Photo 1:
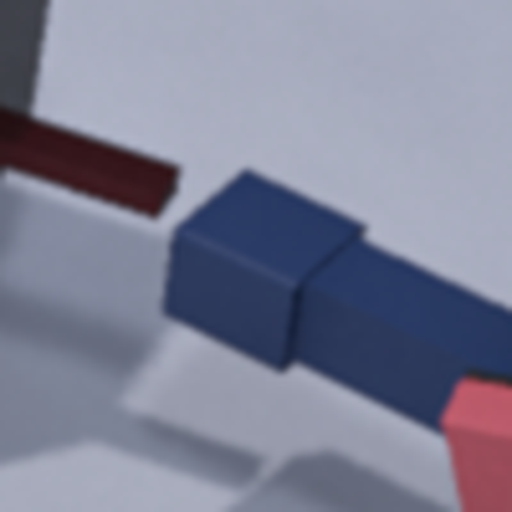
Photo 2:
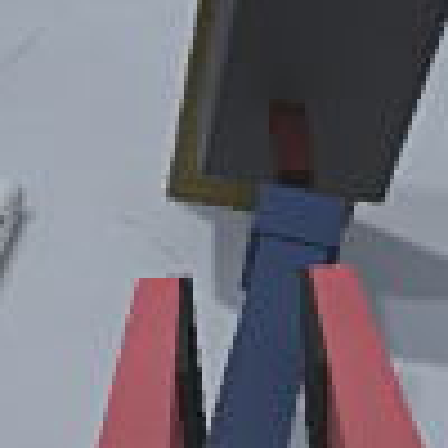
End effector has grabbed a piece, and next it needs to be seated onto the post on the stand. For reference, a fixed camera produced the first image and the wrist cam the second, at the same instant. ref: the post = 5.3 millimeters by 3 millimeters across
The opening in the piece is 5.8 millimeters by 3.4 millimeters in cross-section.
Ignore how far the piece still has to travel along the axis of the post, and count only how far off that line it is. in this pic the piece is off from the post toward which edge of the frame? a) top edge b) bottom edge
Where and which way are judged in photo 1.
b

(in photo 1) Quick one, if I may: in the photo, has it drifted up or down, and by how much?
Down, 3.0 mm

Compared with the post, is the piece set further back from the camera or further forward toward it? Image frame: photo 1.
Further back

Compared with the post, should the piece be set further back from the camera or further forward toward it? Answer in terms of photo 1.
Further forward

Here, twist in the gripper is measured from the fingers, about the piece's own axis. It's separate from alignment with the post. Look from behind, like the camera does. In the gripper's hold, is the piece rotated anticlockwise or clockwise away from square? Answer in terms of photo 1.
It's rotated clockwise by 12 degrees.

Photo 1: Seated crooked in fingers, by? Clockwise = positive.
+12°

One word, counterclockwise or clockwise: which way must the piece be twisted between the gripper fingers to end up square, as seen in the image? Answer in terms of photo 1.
counterclockwise

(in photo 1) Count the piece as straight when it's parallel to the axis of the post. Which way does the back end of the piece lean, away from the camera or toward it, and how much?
Toward the camera, 10 degrees.

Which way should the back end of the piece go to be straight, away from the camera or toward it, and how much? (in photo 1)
Away from the camera, 10 degrees.

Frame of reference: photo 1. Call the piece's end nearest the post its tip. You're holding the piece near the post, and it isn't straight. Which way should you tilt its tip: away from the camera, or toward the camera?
toward

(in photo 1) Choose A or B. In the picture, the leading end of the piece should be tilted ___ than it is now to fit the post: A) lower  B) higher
A

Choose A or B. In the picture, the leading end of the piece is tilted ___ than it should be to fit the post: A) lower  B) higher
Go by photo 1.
B
